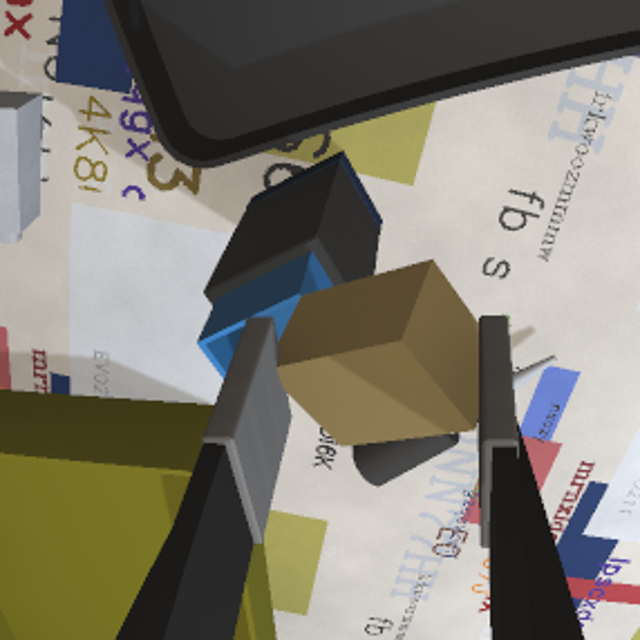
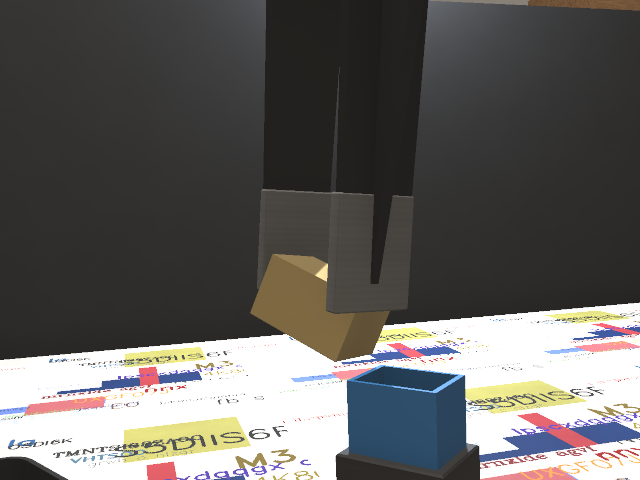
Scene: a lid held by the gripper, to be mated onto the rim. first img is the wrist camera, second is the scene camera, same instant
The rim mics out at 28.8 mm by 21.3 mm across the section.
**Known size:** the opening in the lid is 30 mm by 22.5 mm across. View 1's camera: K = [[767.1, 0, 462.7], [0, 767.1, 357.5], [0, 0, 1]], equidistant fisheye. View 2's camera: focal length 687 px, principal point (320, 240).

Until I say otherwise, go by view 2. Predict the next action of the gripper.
Tilt the lid's tail end 23.3 degrees to the left and 4.0 degrees away from the viewer, pivoting on its leading end. Roll it 3.3 degrees clockwise, as seen from its tail end. Shift the lid 28.9 mm to the right and 17.5 mm toward the viewer. Then guide it straight on.

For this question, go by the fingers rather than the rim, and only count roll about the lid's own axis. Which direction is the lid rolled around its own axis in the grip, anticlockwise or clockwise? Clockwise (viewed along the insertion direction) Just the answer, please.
anticlockwise
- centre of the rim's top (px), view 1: (270, 354)
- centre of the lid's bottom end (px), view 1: (398, 321)
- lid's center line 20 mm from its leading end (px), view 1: (368, 396)
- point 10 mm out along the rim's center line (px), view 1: (263, 378)
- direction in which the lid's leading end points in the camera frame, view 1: [0.23, -0.76, 0.61]
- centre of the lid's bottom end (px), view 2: (311, 334)
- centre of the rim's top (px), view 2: (406, 377)
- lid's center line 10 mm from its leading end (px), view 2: (323, 306)
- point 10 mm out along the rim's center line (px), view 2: (405, 344)
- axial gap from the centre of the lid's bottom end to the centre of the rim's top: 10.2 mm
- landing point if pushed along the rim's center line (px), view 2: (313, 365)
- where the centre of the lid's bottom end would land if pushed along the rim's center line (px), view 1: (399, 297)

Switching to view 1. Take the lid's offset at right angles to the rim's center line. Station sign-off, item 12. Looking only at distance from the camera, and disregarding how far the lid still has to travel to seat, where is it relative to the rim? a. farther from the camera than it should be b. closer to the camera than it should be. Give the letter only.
b

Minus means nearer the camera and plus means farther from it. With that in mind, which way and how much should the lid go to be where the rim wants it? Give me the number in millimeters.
+21.3 mm

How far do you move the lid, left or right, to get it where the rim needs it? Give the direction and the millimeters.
26.2 mm left

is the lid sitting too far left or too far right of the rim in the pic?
too far right
